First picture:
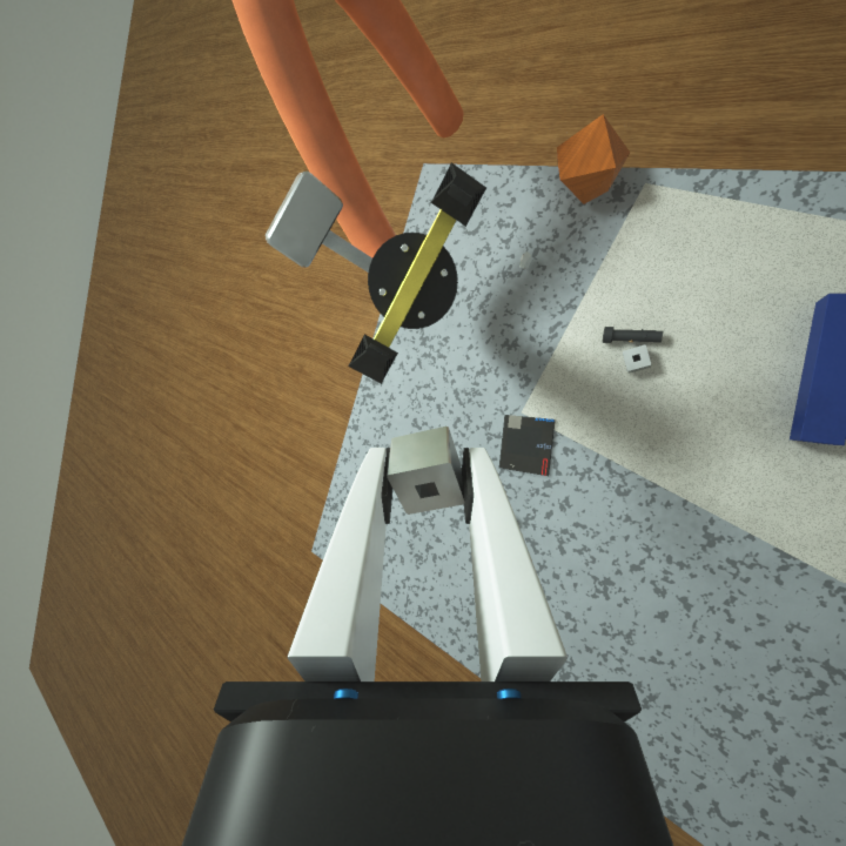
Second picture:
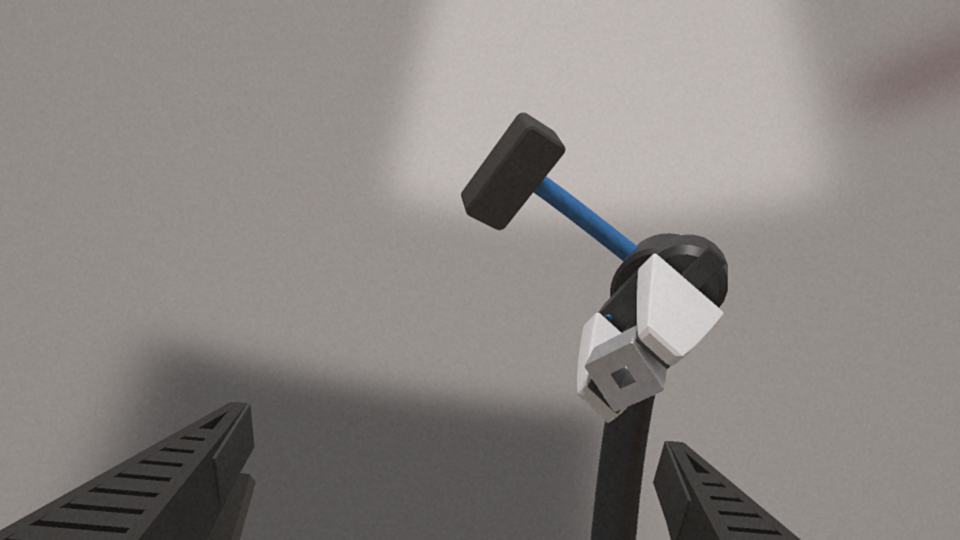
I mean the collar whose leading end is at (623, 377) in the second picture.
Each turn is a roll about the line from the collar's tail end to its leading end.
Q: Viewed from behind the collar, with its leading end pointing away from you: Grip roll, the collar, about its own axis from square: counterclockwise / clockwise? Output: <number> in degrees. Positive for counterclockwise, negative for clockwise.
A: 16
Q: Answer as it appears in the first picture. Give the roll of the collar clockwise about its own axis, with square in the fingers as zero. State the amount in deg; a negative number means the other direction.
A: -16
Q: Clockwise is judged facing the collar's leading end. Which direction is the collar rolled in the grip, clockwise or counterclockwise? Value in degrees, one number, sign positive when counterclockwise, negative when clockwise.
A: -16
